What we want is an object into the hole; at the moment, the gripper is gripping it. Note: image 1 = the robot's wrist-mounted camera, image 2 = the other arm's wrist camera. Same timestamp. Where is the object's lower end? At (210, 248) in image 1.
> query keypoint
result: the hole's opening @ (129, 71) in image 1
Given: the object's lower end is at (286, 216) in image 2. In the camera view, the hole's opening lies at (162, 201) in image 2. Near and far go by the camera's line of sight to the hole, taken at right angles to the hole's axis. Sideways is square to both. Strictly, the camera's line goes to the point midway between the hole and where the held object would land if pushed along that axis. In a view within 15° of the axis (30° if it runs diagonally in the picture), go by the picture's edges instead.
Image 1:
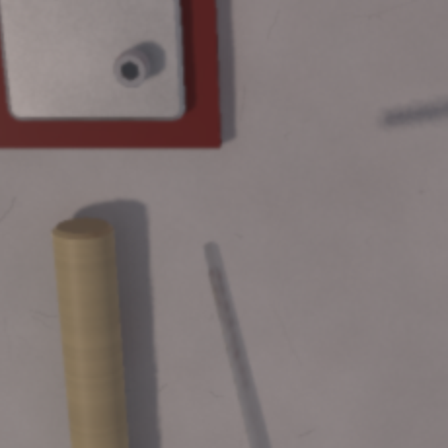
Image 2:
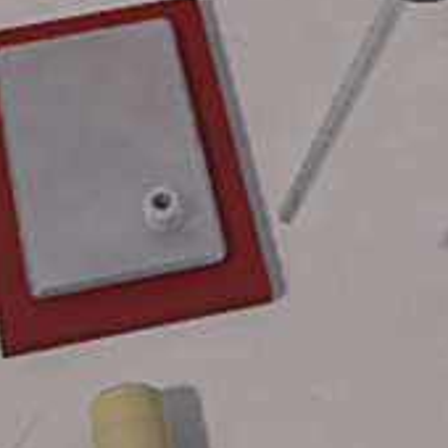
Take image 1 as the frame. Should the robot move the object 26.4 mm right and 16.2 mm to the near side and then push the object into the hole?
Not yet. That move goes the wrong way. Tilt the object's rear end 14 degrees left and 3 degrees to the near side, pivoting on its tip. Shift the object 26.4 mm left and 16.2 mm to the near side. Then push it straight in.
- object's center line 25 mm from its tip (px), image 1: (228, 316)
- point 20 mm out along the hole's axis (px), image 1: (114, 93)
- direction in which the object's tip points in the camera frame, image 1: [-0.19, -0.57, 0.80]
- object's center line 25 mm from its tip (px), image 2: (322, 145)
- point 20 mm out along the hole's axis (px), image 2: (155, 139)
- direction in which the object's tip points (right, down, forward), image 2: [-0.21, 0.54, 0.82]
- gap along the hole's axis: 29.9 mm
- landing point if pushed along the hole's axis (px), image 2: (287, 307)
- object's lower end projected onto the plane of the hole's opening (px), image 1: (222, 200)
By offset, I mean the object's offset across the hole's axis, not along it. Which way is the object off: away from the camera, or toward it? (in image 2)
toward
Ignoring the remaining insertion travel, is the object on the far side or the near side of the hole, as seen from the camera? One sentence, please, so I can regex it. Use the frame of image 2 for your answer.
It is on the near side.
